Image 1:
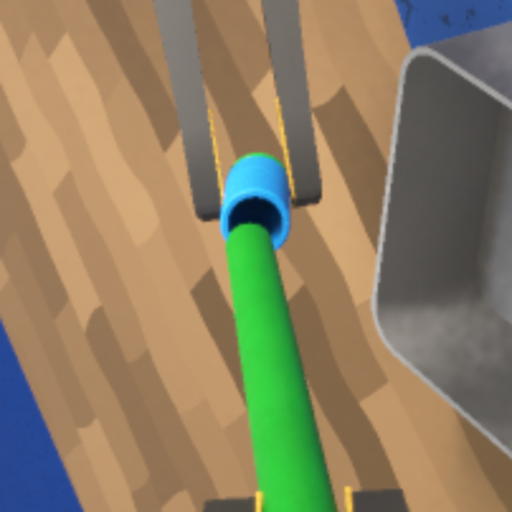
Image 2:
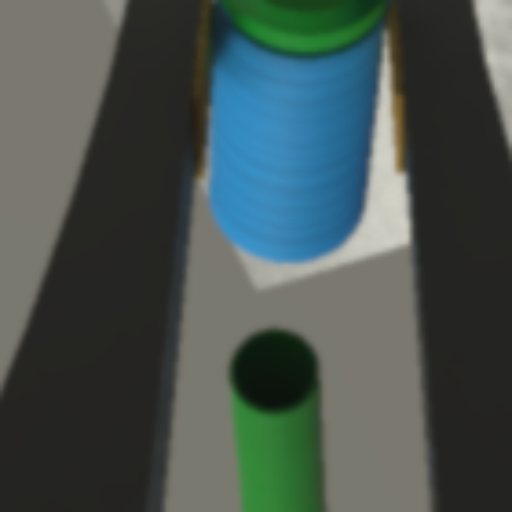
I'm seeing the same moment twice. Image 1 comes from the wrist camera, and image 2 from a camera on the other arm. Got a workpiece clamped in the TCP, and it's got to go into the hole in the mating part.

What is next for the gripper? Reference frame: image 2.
Swing the workpiece's tail end 4° left, pivoting on its tip. Shift the workpiece 2.7 mm away from the camera. Then guide it straight in.
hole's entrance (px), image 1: (255, 223)
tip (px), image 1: (249, 246)
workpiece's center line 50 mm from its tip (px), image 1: (265, 332)
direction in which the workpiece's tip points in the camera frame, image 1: [-0.05, -0.20, 0.98]
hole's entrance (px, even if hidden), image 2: (288, 194)
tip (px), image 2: (274, 370)
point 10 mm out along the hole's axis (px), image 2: (283, 252)
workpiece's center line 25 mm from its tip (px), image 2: (283, 487)
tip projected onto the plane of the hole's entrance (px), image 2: (285, 221)
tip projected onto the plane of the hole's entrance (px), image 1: (252, 210)
